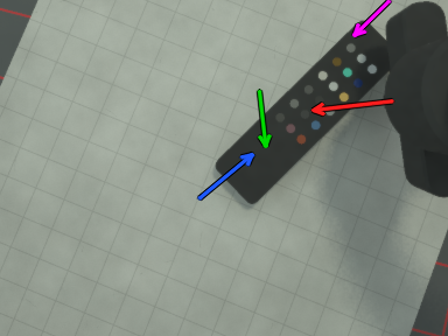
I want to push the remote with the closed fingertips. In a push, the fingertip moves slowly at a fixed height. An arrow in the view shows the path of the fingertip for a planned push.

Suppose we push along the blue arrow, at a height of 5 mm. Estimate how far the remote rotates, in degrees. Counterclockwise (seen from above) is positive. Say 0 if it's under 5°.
0
